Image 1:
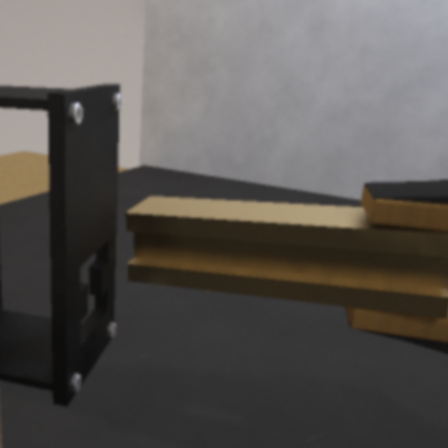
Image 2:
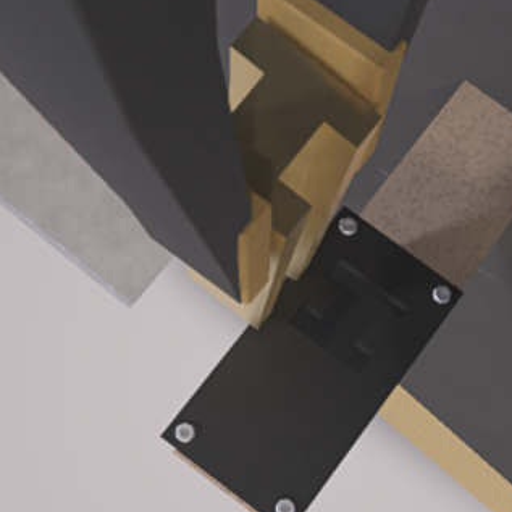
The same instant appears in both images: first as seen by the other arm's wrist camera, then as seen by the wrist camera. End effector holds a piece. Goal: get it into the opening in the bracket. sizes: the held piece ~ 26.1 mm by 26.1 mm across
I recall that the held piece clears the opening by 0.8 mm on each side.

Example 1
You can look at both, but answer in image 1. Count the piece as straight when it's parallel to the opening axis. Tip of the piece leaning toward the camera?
No
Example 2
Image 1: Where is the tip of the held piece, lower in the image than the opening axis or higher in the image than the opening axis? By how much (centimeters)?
2.1 cm higher
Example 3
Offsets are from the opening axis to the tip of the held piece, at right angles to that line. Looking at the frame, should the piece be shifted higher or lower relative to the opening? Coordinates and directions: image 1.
Lower
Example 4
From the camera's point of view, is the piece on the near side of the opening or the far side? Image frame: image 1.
The far side.
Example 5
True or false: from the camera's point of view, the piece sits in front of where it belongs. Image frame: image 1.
False
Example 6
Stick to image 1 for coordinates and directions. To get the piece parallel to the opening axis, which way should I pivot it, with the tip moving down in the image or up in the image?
up
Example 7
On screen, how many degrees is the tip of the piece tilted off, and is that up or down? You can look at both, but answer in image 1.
2°, down
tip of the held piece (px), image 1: (139, 237)
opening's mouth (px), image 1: (95, 290)
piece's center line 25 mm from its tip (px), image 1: (203, 242)
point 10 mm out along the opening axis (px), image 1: (123, 294)
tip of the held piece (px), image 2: (249, 270)
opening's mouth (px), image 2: (348, 315)
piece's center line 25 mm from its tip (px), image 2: (252, 249)
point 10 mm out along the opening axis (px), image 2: (353, 305)
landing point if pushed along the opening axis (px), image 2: (249, 277)
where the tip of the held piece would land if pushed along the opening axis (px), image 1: (123, 235)
